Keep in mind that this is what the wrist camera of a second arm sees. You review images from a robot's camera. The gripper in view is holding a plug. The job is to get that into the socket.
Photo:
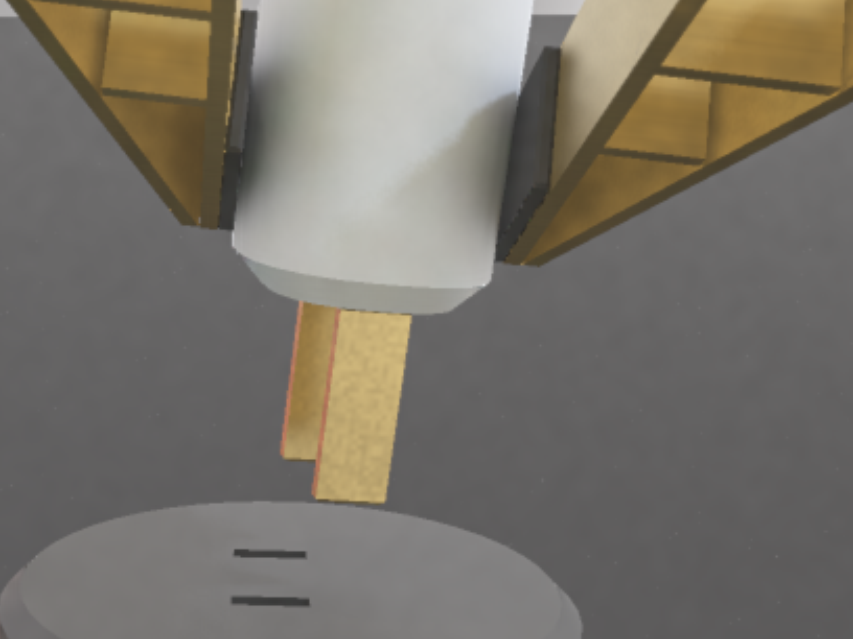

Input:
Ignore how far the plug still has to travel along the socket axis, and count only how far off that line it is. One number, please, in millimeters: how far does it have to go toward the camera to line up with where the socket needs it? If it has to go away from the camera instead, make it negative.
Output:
+1 mm
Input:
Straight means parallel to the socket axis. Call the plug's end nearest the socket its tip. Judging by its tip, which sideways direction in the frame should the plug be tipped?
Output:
Right
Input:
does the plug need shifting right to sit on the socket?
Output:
no
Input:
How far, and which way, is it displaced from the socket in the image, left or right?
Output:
5 mm right
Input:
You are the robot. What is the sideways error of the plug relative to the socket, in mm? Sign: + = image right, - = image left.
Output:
+5 mm
